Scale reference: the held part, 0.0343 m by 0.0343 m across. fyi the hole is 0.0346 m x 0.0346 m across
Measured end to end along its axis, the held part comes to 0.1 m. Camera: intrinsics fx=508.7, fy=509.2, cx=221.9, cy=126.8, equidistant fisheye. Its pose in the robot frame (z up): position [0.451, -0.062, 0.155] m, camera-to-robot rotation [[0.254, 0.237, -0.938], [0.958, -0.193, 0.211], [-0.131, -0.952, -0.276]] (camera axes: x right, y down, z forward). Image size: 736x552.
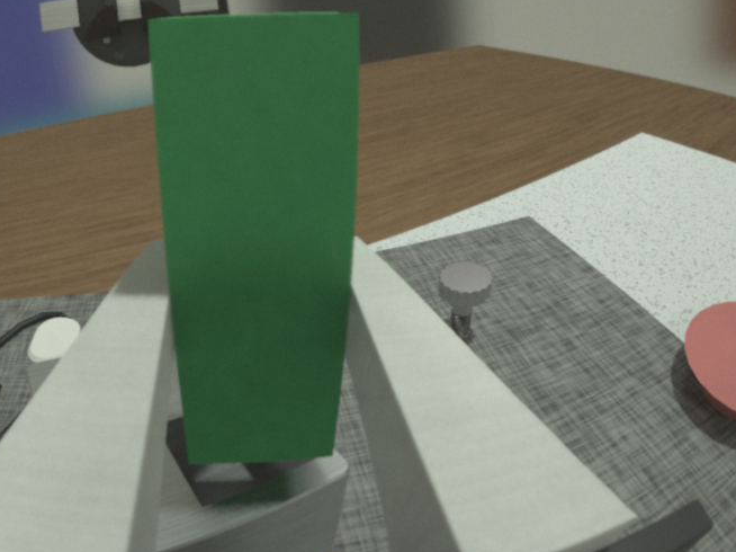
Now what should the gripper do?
Roll the held part 26° anticlockwise, as seen from its rear end. Move the held part 7.2 mm to the left and 3.7 mm further from the camera. Then guide it straight in.
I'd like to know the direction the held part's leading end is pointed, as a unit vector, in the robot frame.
[0.03, -0.10, -0.99]
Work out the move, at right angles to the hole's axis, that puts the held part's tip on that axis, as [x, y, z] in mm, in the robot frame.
[-5.5, -5.9, 0.5]
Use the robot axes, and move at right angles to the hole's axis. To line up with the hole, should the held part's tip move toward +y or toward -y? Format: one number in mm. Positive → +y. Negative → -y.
-5.9
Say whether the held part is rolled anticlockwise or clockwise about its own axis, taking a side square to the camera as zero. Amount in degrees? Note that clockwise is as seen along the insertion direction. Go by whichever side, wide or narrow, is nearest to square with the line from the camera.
Anticlockwise, 3°
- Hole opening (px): (232, 443)
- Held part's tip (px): (257, 414)
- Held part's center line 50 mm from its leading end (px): (255, 250)
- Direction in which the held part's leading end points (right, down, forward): [0.04, 0.97, 0.22]
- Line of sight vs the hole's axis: 41°
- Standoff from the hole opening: 16.3 mm
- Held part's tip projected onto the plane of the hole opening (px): (257, 451)
